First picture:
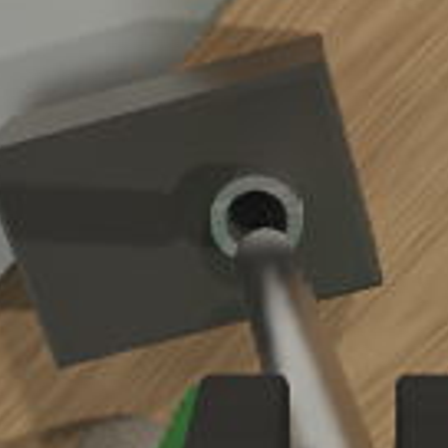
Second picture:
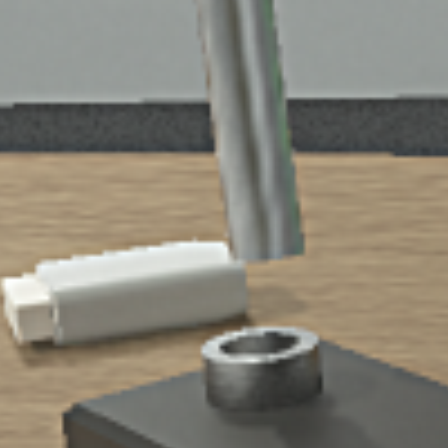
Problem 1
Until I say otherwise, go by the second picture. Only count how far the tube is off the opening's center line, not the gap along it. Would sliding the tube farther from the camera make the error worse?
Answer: Yes

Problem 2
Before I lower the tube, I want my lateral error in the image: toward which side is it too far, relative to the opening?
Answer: The right.

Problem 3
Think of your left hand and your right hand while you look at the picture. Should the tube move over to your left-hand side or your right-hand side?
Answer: It should move over to the left-hand side.

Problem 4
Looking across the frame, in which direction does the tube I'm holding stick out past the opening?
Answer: To the right.

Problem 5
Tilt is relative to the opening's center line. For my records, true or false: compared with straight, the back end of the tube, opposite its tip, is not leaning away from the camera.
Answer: False

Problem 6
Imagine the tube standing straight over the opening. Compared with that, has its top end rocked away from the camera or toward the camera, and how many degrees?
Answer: Away from the camera, 7 degrees.

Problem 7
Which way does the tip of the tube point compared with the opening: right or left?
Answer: Right

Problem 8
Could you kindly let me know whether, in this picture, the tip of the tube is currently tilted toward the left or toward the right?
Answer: The tip is tilted toward the right.
